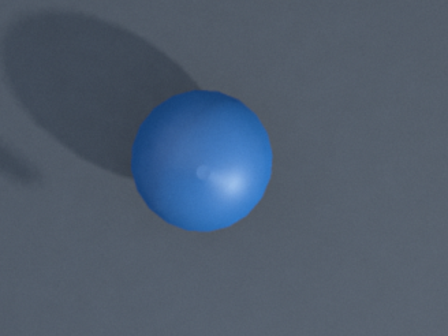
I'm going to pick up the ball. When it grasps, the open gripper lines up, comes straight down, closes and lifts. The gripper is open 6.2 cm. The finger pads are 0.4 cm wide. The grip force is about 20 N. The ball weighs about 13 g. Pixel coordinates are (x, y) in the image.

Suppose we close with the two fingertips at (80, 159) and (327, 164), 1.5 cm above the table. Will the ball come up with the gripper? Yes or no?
Yes
